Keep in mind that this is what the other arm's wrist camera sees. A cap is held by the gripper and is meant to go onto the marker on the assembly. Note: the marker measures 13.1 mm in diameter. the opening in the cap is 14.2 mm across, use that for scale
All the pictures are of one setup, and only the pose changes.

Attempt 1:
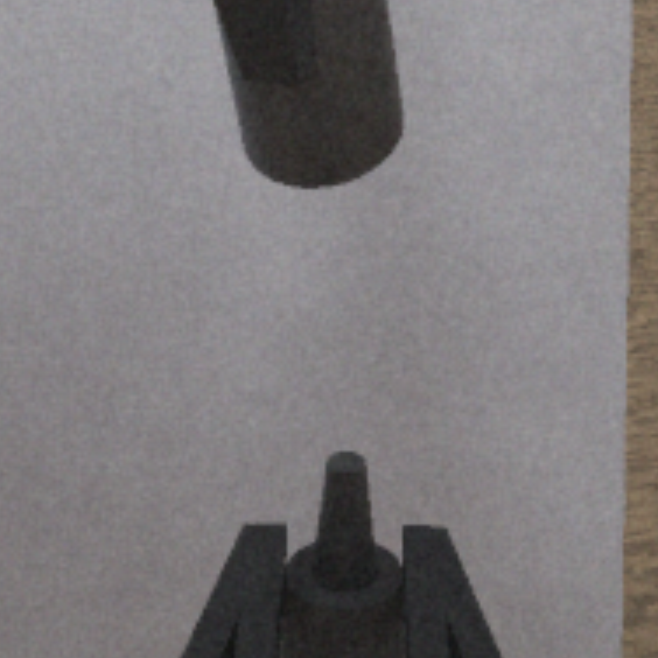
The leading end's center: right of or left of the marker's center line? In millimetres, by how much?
Left, 2.9 mm

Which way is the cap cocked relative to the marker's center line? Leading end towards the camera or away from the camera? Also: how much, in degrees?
Away, 25.1°

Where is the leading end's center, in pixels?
(323, 129)

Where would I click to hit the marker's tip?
(346, 461)

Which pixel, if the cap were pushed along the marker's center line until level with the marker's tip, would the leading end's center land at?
(317, 454)

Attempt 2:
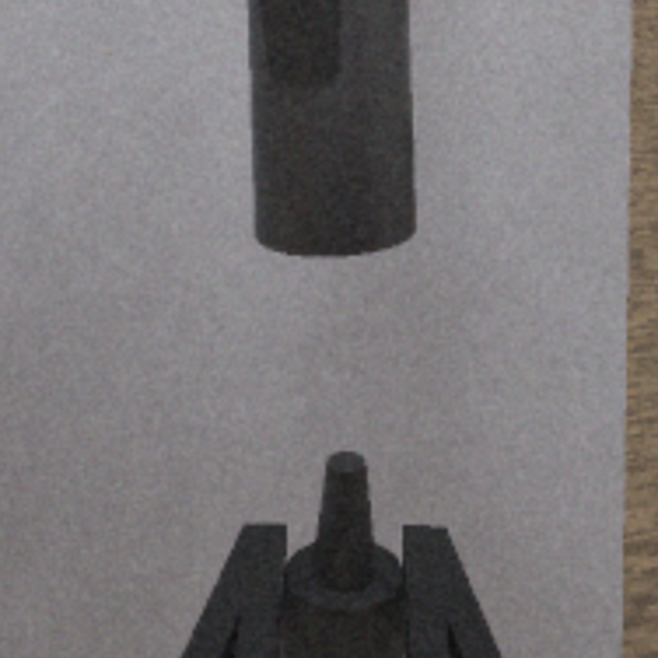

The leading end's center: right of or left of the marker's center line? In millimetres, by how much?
Left, 1.5 mm

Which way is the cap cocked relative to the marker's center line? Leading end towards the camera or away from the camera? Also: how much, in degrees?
Towards, 6.3°

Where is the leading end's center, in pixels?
(335, 233)

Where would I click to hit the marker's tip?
(346, 461)

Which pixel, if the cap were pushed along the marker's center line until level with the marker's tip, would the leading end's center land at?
(331, 454)

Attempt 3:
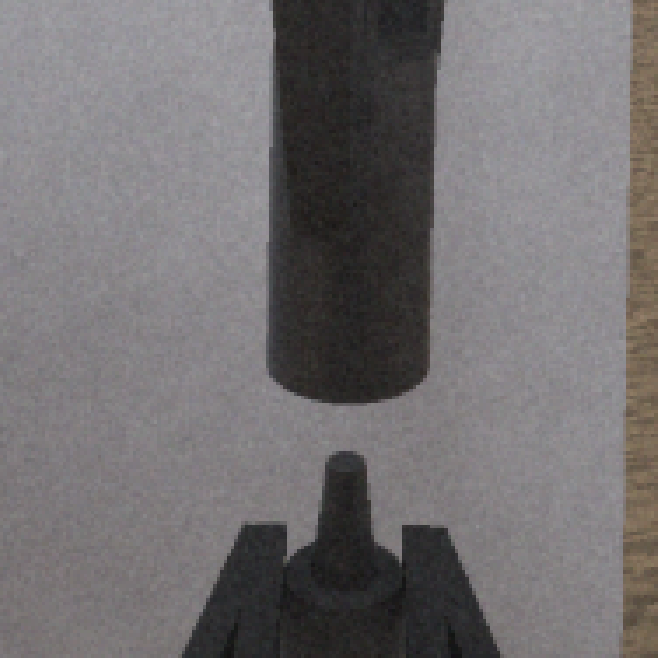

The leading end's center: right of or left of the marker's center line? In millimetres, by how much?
0.0 mm

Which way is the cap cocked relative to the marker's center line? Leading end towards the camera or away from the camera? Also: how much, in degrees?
0.0°

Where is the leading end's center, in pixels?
(348, 365)

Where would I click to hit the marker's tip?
(346, 461)

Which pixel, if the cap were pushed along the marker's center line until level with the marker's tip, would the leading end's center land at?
(346, 461)

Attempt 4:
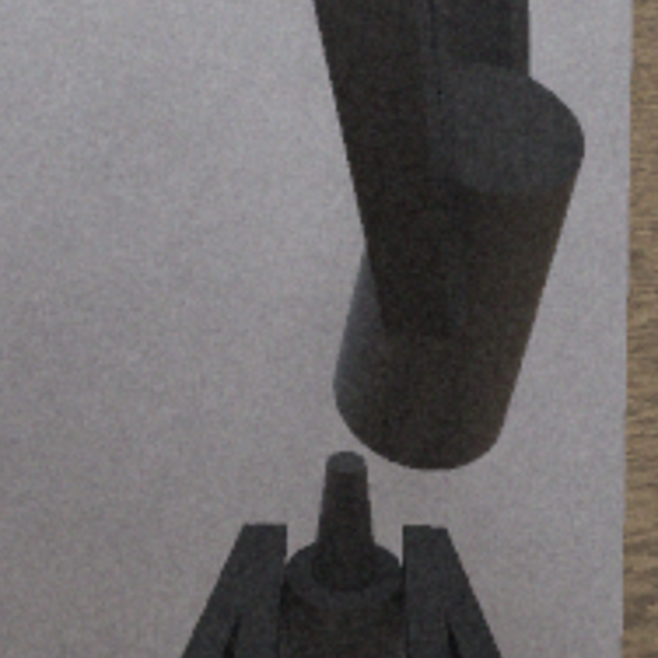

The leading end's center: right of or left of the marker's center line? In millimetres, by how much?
Right, 6.8 mm

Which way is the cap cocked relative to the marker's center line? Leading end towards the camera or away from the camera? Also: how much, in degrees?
Away, 22.0°

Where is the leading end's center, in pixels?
(418, 396)

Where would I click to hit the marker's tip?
(346, 461)

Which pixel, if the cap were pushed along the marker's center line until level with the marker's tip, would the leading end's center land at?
(416, 525)

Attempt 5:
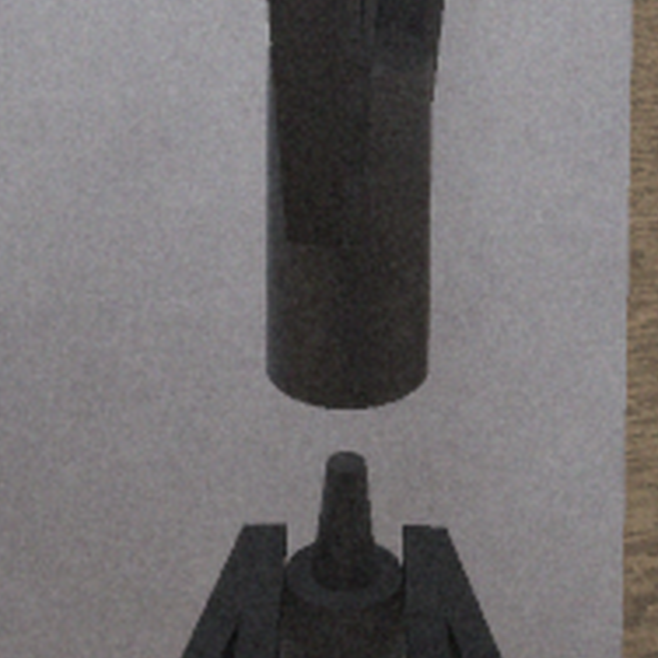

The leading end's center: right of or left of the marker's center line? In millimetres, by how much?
Left, 0.1 mm

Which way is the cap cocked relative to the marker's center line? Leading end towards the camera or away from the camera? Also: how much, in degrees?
Away, 2.0°

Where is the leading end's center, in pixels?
(347, 368)

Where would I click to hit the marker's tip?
(346, 461)

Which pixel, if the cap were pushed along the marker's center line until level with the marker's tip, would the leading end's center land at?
(345, 460)

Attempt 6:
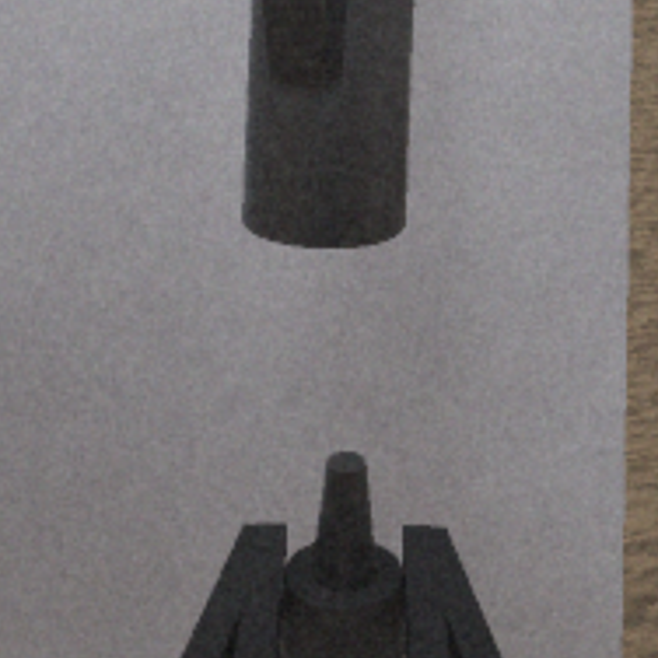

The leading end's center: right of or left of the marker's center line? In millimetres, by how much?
Left, 2.7 mm

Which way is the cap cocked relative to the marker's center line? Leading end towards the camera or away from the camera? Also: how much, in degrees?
Towards, 4.5°

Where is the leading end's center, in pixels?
(323, 223)

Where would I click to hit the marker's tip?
(346, 461)

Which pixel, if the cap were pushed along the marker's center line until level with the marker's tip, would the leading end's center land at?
(319, 460)

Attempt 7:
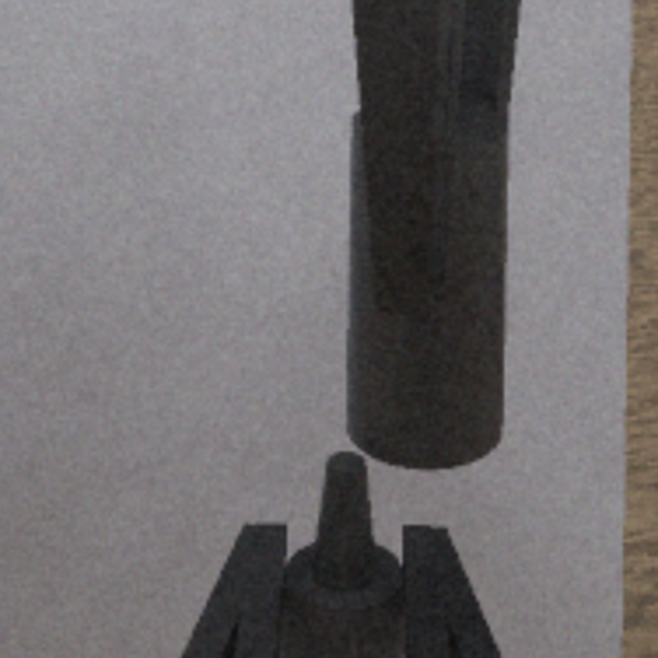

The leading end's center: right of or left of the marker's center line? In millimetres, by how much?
Right, 7.8 mm

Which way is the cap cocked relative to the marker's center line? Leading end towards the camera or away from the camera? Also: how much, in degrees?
0.0°

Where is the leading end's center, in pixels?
(424, 429)

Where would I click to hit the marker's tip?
(346, 461)

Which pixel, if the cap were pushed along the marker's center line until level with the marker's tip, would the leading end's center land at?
(424, 431)

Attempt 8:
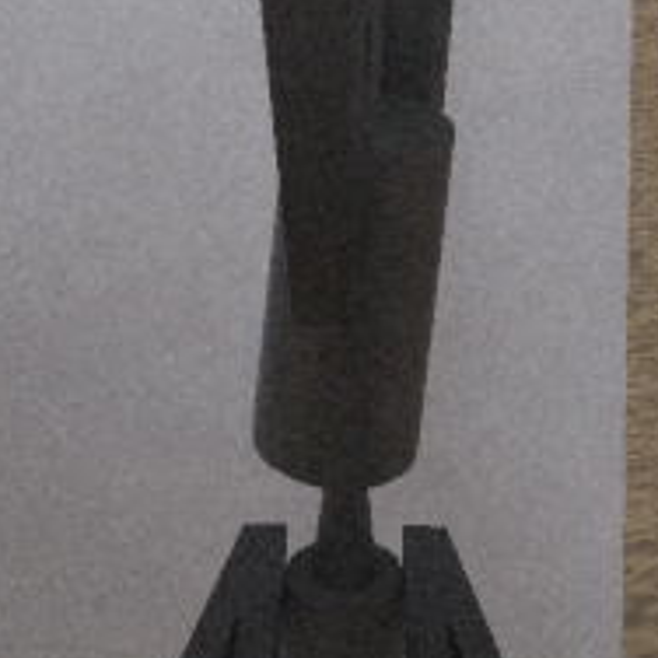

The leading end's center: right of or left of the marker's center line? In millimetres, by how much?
Left, 1.2 mm

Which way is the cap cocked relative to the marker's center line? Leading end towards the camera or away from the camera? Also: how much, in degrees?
Away, 2.5°

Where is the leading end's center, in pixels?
(334, 442)

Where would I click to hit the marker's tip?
(346, 461)

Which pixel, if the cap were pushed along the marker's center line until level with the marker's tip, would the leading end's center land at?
(333, 484)
